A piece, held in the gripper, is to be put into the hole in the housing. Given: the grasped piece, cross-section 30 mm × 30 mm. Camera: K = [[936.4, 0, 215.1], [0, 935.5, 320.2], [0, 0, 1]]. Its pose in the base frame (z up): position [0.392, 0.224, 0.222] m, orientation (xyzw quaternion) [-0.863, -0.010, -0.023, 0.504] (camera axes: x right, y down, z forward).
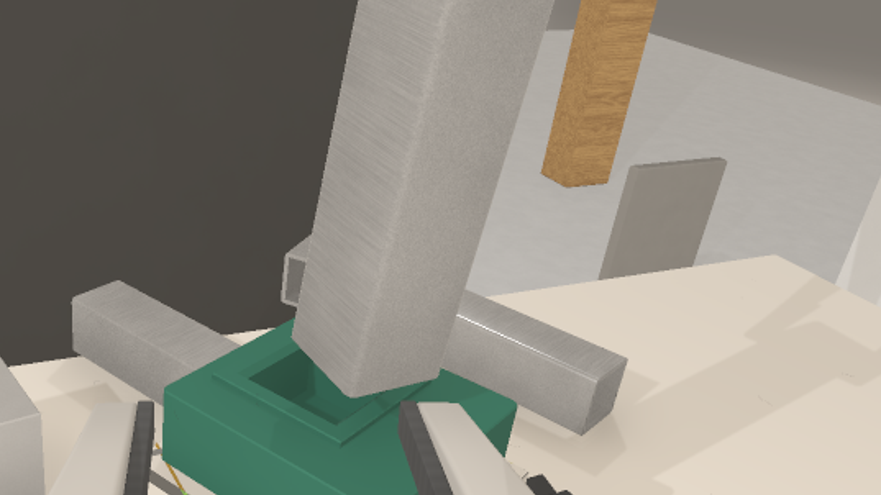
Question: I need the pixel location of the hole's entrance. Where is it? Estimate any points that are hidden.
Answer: (323, 374)
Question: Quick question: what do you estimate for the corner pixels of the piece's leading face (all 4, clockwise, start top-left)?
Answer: (288, 335), (376, 317), (441, 377), (349, 399)
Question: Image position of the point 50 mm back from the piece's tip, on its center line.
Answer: (406, 187)
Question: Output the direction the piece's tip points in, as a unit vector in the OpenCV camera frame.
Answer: [-0.12, 0.83, 0.54]
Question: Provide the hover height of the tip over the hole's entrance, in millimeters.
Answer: 13.0 mm
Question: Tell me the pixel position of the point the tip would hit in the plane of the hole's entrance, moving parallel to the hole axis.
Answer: (357, 395)
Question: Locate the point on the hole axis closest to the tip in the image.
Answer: (328, 335)
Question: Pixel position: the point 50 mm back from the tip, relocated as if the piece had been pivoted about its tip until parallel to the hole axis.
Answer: (389, 181)
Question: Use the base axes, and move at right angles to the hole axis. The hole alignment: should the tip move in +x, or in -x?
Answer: -x
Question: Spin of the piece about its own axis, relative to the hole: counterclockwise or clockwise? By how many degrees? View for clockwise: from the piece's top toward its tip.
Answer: Clockwise, 19.9°
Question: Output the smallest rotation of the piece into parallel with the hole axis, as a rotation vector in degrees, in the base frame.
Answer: [-3, -4, 0]
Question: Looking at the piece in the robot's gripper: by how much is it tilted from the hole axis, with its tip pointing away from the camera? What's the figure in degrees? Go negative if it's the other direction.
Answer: 2.6
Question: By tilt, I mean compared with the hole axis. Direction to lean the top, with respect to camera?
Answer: Away from the camera.
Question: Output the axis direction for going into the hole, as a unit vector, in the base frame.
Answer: [0.00, 0.00, -1.00]
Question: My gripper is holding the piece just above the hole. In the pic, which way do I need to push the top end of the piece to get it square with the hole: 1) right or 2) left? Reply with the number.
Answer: 2
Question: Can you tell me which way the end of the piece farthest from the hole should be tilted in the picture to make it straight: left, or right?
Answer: Left
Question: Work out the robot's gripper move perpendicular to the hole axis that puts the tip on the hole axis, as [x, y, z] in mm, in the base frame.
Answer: [-8.6, 10.0, 0.0]
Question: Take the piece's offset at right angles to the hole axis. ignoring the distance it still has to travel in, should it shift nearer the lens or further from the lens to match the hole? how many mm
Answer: further from the lens, 8.1 mm
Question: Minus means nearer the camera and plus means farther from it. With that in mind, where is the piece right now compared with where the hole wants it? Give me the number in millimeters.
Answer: -8.1 mm
